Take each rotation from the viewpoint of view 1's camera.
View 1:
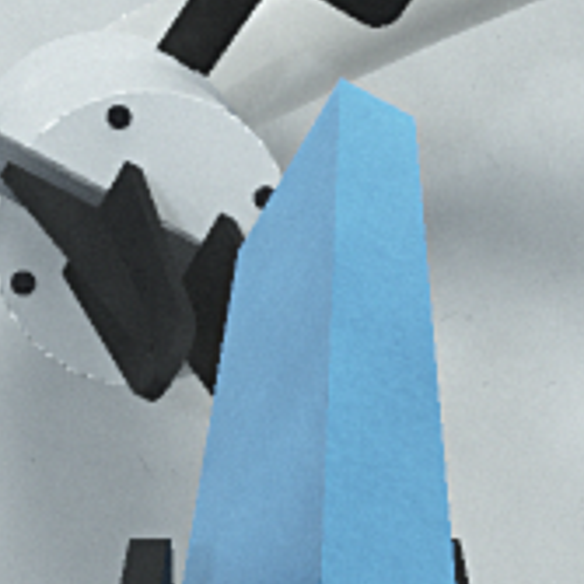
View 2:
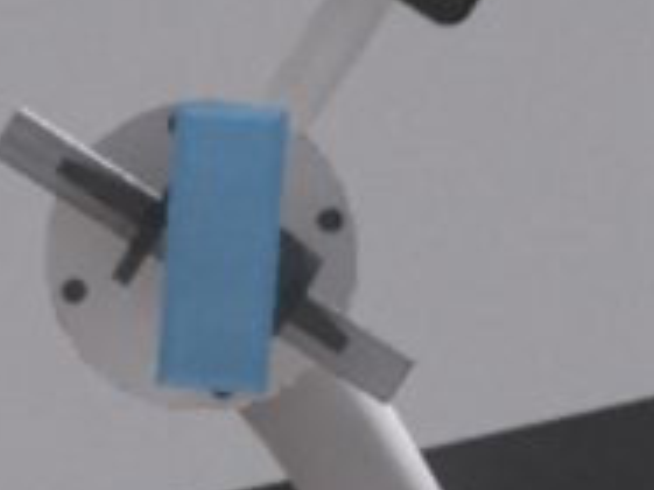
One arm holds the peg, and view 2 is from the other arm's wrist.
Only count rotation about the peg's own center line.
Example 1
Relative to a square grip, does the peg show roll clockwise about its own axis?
Yes
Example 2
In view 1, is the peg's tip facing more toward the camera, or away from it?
Away
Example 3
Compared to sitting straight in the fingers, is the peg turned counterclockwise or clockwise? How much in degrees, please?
Clockwise, 28.7°
